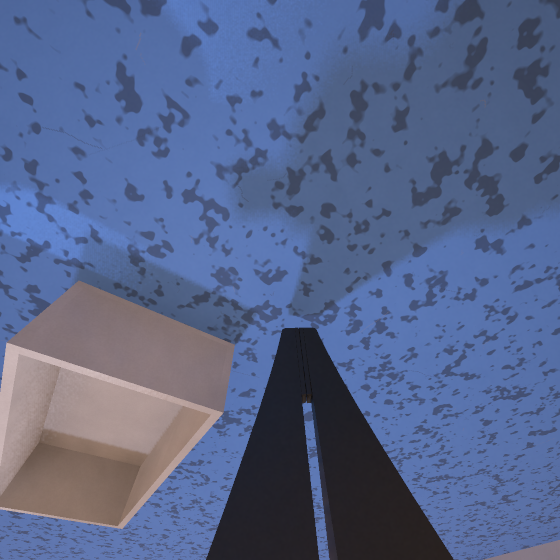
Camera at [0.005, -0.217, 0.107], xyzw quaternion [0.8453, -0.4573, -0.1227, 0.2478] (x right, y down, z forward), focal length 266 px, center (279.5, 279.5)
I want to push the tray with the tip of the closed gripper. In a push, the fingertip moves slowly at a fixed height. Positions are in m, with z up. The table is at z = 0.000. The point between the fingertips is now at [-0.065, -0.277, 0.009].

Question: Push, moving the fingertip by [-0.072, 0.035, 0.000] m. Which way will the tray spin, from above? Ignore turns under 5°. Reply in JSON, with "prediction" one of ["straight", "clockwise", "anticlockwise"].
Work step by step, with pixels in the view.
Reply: The push goes from [298, 330] to [175, 385].
In the view, it goes mostly left.
The center of mass is at [109, 419]. Projected to the push's height, it's at [114, 411].
The push's line passes through the center of mass.
Pushing left, through the center of mass, slides it with almost no turn.
Answer: {"prediction": "straight"}

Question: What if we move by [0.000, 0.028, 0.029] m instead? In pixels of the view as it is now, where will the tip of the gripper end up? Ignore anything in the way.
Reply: [243, 355]
